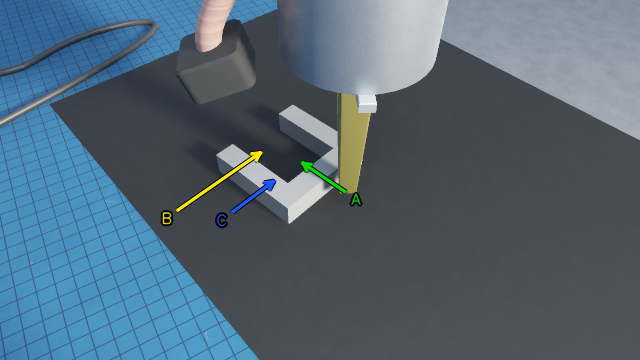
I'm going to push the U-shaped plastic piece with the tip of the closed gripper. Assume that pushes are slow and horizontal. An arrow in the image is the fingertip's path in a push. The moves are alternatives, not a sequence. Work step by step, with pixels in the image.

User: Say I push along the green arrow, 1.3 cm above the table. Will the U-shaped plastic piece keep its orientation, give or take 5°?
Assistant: Center of mass: (297, 164)
Path: (345, 191) to (302, 163)
The line of the push goes through the center of mass.
That leaves almost no lever to turn it.
Answer: Yes

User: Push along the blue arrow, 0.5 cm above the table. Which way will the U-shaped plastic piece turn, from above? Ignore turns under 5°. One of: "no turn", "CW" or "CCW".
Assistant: Center of mass: (297, 164)
Path: (232, 211) to (273, 181)
Looking along the push, its line passes 0.3 cm left of the center of mass.
That leaves almost no lever to turn it.
Answer: no turn
